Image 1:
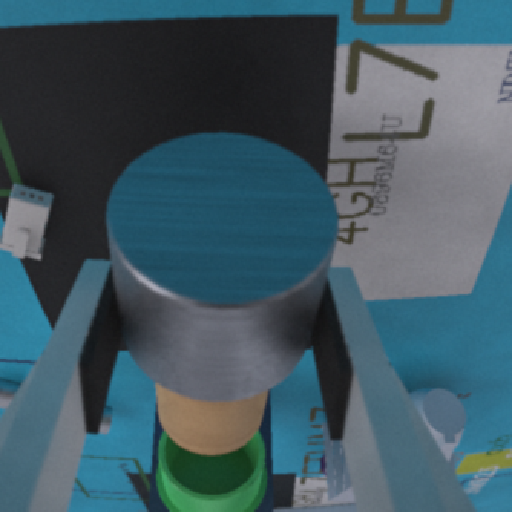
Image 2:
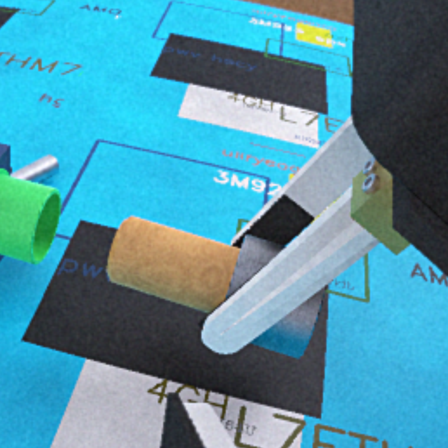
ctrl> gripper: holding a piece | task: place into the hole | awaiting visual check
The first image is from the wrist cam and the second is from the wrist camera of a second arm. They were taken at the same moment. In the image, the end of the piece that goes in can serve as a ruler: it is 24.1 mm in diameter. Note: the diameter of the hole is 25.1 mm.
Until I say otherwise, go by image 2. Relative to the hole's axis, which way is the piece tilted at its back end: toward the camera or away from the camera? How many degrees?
toward, 1 degree
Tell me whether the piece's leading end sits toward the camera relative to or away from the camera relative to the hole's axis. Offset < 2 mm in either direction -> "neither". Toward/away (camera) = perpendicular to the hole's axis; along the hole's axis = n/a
neither
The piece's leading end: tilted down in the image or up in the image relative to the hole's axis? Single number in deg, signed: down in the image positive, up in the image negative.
-1
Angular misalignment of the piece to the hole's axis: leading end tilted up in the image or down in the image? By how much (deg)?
up, 1 degree
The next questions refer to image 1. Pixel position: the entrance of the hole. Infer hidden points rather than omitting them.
(211, 451)
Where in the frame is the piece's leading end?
(210, 410)
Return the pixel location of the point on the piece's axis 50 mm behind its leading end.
(218, 291)
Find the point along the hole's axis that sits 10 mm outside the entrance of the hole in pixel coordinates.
(211, 438)
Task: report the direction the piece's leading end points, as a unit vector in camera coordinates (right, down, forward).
[-0.07, 0.75, 0.66]
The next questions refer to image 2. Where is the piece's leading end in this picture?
(117, 247)
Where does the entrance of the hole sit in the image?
(47, 227)
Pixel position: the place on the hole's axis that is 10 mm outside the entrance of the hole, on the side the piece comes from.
(73, 234)
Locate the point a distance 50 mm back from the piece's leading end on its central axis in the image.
(254, 290)
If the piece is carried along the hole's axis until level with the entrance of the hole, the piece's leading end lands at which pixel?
(47, 227)
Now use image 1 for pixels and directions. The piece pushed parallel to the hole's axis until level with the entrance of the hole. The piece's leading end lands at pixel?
(210, 450)
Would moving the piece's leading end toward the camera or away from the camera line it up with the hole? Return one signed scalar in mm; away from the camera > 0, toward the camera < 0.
-0.3
